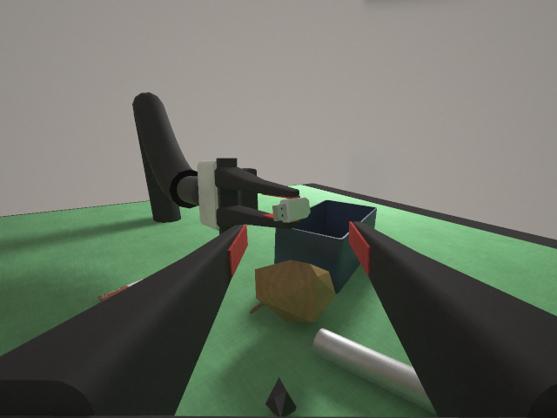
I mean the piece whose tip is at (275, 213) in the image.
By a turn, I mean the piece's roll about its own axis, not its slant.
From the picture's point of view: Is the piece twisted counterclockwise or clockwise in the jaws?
Counterclockwise
